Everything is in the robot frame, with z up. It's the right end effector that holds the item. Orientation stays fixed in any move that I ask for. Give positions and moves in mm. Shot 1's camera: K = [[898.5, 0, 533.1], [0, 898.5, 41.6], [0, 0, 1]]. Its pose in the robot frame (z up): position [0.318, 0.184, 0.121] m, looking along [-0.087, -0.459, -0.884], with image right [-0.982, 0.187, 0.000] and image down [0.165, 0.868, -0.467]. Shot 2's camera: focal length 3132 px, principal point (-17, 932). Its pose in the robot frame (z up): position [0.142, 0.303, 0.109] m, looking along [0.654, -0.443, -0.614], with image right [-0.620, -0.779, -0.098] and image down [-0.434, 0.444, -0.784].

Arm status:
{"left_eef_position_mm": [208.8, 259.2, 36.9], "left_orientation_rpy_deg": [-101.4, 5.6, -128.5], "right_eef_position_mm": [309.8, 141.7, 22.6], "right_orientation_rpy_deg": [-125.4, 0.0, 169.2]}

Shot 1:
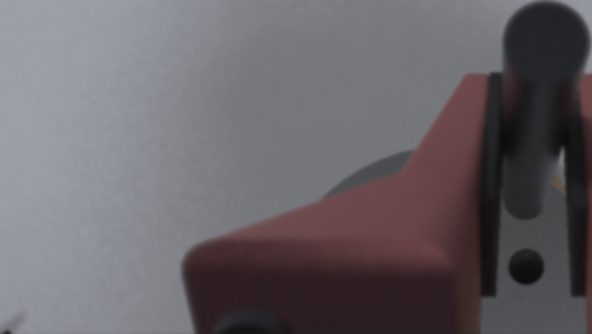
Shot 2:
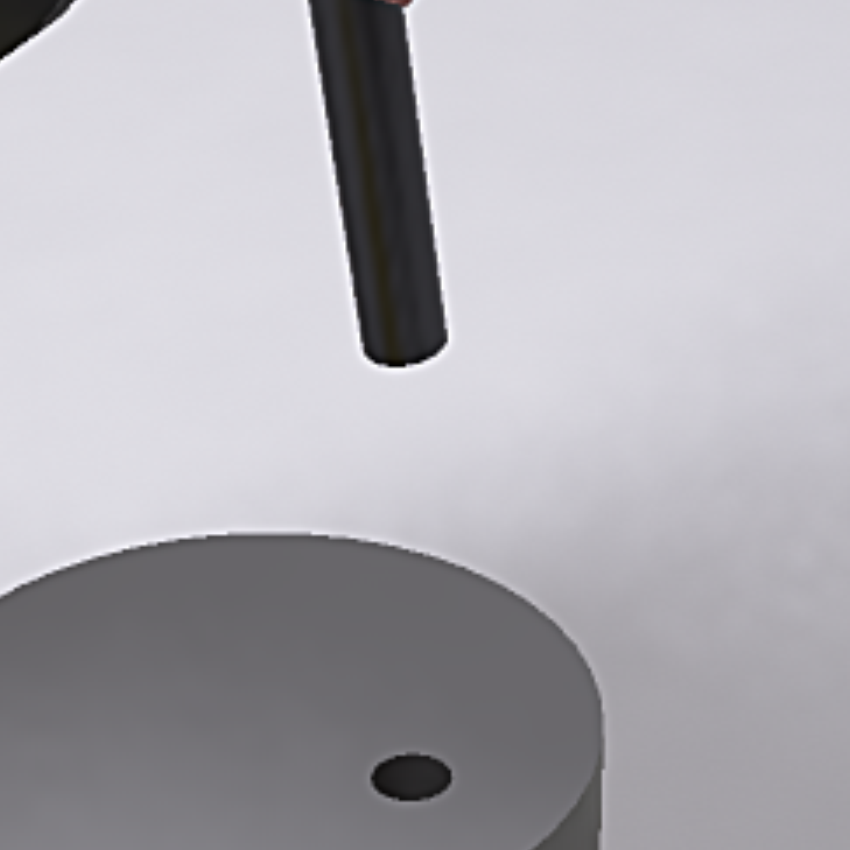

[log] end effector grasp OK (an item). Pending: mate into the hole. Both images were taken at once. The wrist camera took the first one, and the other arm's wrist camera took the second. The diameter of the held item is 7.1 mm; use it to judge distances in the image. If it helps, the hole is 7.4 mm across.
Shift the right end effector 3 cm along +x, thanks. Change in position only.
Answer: [30.0, 0.0, 0.0]
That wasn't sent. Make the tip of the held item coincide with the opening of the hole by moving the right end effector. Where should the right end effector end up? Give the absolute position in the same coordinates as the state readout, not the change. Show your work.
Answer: Now at [309.8, 141.7, 22.6]
Move by [0.1, 0.0, -44.2]
x: 309.8 + 0.1 = 309.9
y: 141.7 + 0.0 = 141.7
z: 22.6 - 44.2 = -21.6
Answer: [309.9, 141.7, -21.6]
